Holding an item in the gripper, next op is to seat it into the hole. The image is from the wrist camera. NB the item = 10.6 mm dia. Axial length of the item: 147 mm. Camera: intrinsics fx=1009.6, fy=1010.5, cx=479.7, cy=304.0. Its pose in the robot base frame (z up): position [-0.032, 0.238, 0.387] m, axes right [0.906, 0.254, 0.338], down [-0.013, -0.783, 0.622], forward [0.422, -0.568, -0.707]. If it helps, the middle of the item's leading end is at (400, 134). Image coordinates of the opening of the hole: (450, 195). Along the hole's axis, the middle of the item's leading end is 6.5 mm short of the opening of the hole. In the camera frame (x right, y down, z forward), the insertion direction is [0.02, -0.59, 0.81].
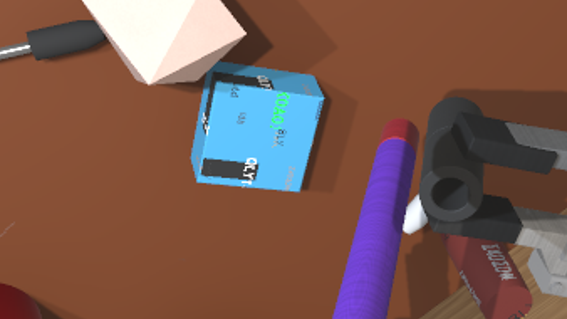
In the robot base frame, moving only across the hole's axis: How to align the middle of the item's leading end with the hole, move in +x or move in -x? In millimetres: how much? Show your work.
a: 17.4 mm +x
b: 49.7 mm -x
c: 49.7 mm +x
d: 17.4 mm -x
Move right ≈ 16.4 mm, along [0.92, 0.11, 0.36]
Move away from the camera ≈ 20.9 mm, along [0.11, -0.99, 0.03]
x: 16.4 × 0.92 + 20.9 × 0.11 = 17.4 mm
Answer: a
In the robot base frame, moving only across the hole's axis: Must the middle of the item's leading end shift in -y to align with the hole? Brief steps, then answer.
Move right ≈ 16.4 mm, along [0.92, 0.11, 0.36]
Move away from the camera ≈ 20.9 mm, along [0.11, -0.99, 0.03]
y: 16.4 × 0.11 + 20.9 × -0.99 = -18.9 mm
Answer: yes
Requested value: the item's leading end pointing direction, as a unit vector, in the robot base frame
[0.38, -0.04, -0.92]
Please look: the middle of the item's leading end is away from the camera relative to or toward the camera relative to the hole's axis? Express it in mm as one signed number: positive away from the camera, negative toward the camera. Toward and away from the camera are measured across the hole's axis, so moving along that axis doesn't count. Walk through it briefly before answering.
Leading end at (400, 134), hole at (450, 195)
Gap along the axis ≈ 6.5 mm
Pushed straight in, it lands at (402, 124)
Its miss has a component of 63.8 px toward the camera
Scale that way ≈ 3.05 px/mm
Offset = 63.8 / 3.05 = 20.9 mm
Answer: -20.9
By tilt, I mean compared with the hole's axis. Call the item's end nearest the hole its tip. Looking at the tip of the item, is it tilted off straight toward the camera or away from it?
Away
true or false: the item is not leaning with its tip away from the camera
false
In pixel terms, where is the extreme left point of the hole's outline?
(431, 192)
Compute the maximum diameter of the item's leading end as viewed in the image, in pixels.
31 px
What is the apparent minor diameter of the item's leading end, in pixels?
28 px
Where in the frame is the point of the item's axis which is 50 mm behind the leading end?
(381, 220)
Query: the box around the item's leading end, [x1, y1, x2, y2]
[385, 120, 416, 148]
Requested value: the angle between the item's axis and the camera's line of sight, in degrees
24°
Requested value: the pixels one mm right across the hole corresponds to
3.4
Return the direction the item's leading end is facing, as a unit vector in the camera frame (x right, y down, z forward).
[0.03, -0.55, 0.84]
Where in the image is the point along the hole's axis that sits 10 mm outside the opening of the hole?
(449, 212)
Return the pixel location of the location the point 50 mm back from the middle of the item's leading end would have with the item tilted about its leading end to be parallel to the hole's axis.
(384, 229)
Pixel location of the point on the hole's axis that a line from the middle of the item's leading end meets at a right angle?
(449, 206)
